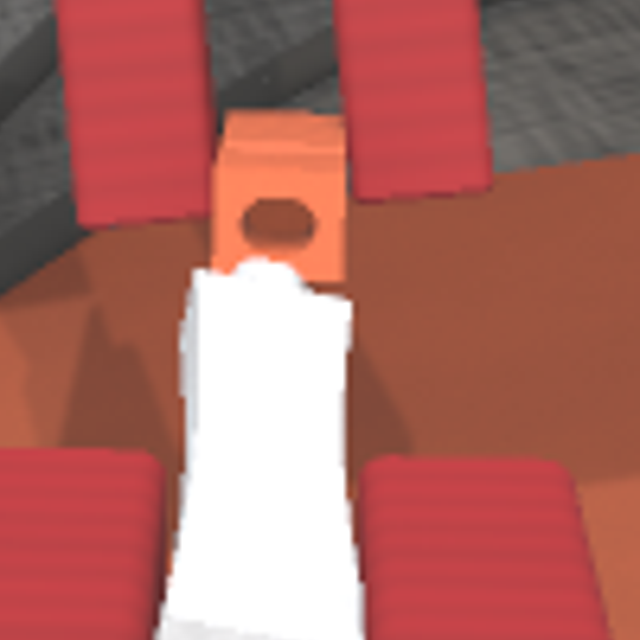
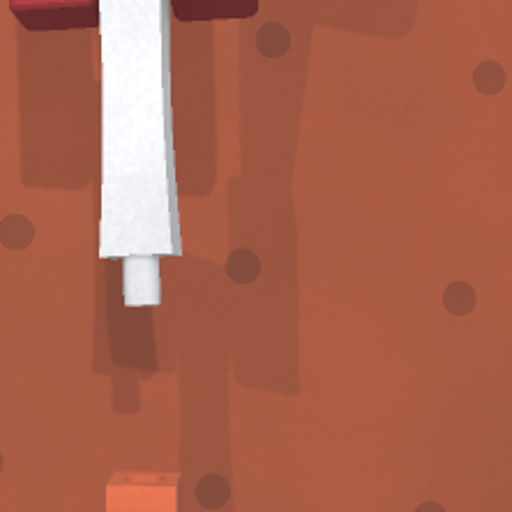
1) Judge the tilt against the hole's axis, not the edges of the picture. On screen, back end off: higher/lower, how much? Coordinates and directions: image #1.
Lower, 5°
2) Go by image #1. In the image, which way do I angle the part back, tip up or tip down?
Tip down
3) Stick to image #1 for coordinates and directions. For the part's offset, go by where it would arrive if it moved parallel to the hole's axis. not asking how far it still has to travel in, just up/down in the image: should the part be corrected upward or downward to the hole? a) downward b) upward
a
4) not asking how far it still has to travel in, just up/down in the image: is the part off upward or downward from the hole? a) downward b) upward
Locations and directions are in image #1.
b
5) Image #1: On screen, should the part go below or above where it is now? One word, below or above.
below
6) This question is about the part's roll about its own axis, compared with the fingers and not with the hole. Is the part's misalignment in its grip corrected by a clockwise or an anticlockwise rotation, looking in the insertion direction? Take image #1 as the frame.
Anticlockwise
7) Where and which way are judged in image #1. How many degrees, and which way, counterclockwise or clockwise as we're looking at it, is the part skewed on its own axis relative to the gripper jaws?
11 degrees clockwise
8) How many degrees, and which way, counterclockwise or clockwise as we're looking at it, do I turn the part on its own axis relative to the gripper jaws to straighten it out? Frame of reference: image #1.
11 degrees counterclockwise
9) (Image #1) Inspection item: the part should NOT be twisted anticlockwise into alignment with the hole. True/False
False
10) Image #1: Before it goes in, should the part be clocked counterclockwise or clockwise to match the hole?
counterclockwise
